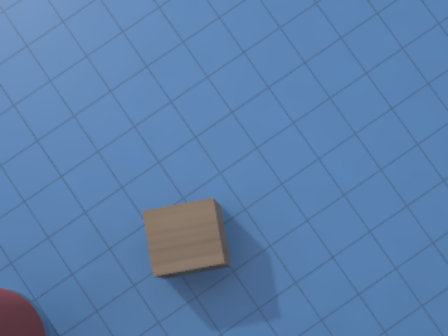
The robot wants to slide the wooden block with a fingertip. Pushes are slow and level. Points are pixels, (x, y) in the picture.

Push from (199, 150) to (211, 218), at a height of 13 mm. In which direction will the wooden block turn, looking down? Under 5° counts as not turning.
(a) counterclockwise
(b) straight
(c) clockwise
c
